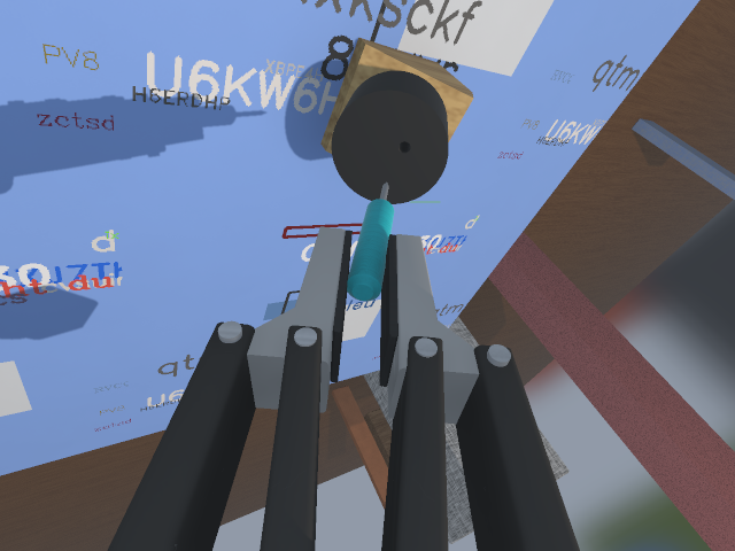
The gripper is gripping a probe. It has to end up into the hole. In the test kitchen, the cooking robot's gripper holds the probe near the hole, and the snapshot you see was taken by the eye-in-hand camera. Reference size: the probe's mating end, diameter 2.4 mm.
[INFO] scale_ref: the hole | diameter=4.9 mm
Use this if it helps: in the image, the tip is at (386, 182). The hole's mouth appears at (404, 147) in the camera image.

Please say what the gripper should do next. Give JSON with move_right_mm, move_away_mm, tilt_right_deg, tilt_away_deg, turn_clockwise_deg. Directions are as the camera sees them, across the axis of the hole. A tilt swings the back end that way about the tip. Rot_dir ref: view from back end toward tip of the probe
{"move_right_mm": 4.4, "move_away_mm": -0.3, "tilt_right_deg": 0, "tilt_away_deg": 0, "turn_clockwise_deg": 0}
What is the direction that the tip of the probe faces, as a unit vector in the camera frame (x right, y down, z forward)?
[0.13, -0.62, 0.78]
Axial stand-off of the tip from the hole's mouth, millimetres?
37.1 mm
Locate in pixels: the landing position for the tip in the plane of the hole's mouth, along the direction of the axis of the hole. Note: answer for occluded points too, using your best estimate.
(394, 146)
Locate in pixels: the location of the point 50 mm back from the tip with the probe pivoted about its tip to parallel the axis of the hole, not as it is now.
(370, 258)
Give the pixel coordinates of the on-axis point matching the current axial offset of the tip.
(398, 183)
